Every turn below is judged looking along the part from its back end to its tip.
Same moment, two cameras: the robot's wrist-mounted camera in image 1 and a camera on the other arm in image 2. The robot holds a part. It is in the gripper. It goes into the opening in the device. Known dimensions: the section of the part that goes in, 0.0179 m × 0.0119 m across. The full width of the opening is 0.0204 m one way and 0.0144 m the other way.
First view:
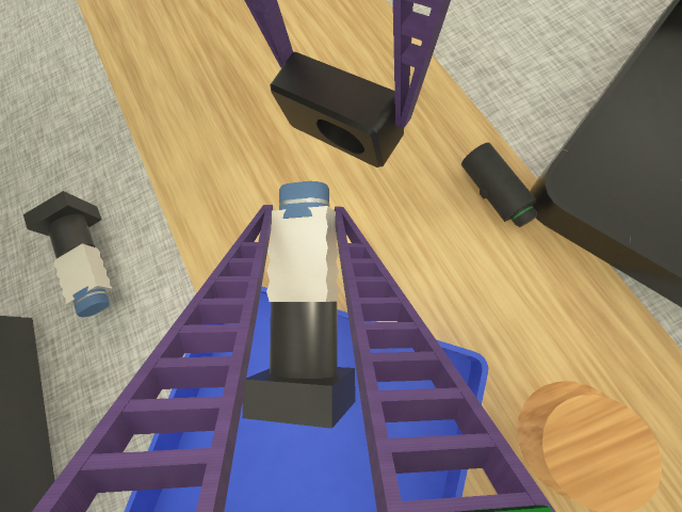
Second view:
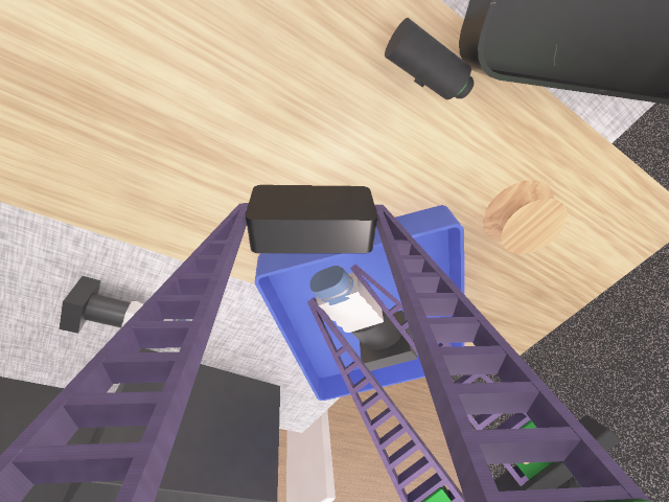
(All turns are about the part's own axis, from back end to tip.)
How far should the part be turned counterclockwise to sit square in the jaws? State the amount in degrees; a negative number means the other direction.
-23

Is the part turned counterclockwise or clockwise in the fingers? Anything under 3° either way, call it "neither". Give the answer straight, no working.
Counterclockwise
